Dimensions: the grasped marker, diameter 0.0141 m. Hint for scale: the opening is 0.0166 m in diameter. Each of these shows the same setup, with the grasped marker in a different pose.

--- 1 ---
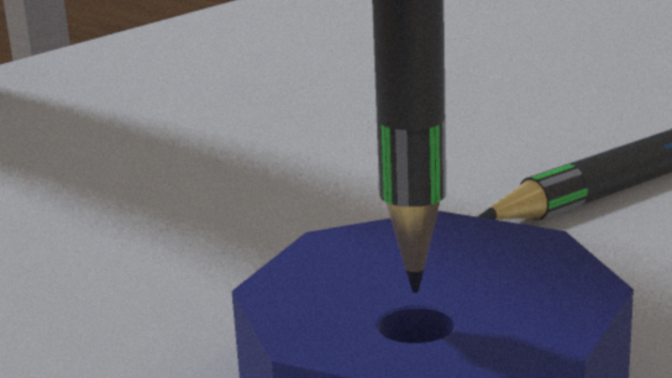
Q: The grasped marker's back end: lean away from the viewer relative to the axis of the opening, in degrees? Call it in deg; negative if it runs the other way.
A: 0

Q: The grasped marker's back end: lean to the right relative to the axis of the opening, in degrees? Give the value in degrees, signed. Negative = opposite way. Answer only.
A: 0

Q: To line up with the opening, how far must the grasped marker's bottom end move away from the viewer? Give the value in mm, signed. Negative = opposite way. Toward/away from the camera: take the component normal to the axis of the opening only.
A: 0

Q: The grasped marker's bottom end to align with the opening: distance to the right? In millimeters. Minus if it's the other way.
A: 0

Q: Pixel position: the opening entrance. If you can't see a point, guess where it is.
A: (416,323)

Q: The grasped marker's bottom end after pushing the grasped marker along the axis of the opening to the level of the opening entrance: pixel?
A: (416,323)

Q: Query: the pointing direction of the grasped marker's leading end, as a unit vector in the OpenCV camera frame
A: [0.00, 0.90, 0.44]

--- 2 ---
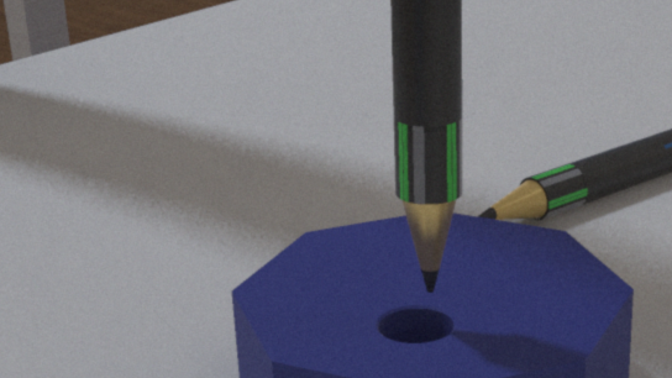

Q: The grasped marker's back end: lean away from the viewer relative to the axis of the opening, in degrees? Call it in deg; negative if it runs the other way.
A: 2

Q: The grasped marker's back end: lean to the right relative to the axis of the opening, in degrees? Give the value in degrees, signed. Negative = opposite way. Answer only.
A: 0

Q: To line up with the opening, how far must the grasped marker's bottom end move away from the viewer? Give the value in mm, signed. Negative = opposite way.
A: 0

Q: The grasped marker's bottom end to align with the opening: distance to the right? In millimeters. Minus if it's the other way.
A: -3

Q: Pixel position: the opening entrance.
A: (416,323)

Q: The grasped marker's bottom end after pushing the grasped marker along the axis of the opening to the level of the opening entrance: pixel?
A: (431,324)

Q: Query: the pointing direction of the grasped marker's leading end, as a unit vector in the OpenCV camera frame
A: [0.00, 0.92, 0.40]

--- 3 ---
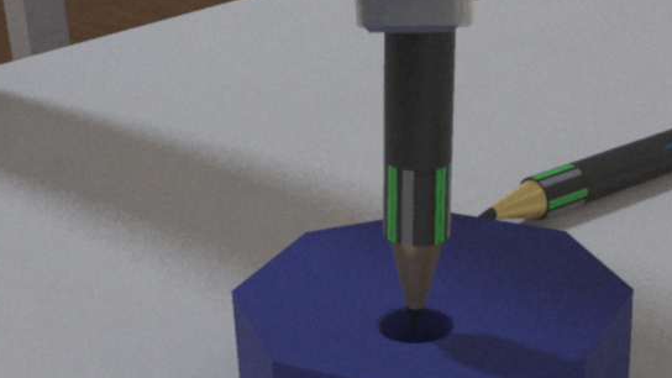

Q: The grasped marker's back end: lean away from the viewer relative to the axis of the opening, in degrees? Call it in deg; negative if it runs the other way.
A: 0

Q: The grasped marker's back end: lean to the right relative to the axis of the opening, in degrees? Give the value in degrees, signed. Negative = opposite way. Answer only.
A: 2

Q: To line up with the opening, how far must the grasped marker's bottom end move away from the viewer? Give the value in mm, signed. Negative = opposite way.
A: 2

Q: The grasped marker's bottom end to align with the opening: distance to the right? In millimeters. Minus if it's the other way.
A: 0

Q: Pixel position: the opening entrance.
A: (416,323)

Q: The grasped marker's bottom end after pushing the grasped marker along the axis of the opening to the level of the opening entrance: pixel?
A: (415,328)

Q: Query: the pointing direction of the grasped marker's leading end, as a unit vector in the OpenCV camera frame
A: [-0.04, 0.90, 0.44]

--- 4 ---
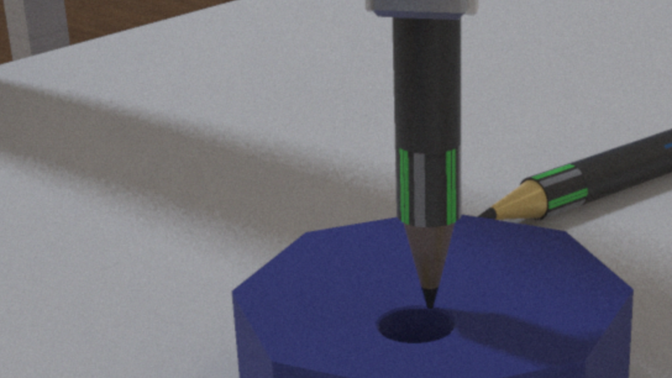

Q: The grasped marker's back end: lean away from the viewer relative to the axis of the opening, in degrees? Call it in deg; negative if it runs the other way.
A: 0

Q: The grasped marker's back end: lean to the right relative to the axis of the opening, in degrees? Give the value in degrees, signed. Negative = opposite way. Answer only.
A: 0

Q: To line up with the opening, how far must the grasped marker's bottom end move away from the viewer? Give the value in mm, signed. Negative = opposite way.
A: -7

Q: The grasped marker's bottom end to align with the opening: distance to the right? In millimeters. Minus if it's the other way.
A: -3

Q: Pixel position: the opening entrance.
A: (416,323)

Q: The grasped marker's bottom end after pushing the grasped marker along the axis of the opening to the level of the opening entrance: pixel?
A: (430,308)

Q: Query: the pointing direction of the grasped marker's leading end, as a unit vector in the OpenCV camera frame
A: [-0.01, 0.90, 0.44]
